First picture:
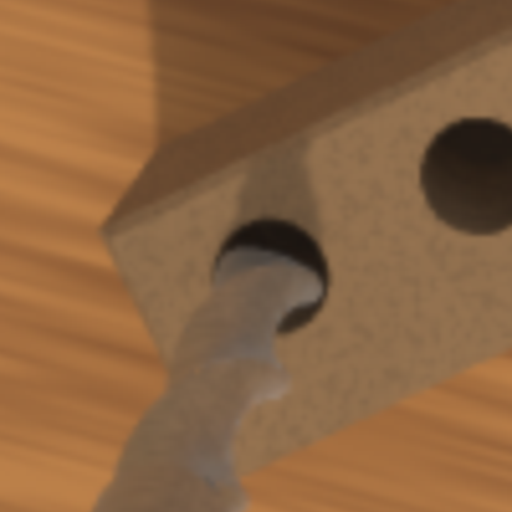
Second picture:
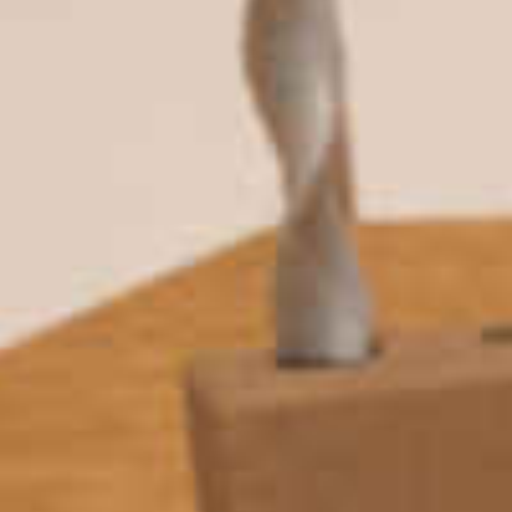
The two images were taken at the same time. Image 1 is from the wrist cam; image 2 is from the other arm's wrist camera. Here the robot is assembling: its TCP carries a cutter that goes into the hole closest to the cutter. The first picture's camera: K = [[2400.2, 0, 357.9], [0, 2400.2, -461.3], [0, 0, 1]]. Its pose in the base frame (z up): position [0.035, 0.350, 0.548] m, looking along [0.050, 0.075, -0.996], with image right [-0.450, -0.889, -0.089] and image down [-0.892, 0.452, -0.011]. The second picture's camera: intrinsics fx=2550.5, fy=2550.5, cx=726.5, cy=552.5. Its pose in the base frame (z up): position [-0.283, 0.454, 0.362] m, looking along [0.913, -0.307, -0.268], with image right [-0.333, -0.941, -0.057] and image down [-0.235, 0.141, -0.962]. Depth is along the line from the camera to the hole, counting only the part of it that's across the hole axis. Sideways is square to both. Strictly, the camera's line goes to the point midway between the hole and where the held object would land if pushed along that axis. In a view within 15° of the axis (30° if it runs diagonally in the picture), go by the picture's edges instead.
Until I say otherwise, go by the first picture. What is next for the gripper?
It's lined up and straight, so slide it straight in.
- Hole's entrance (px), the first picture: (271, 277)
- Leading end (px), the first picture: (270, 277)
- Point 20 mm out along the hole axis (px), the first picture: (243, 342)
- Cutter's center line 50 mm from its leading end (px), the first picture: (189, 467)
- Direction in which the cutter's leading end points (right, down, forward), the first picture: [0.09, 0.01, 1.00]
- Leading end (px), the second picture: (324, 356)
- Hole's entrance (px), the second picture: (324, 357)
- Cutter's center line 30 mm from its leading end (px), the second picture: (295, 73)
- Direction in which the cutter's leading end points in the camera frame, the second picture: [0.06, 0.96, 0.27]
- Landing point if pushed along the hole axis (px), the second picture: (325, 357)
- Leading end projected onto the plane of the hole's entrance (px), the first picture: (271, 276)
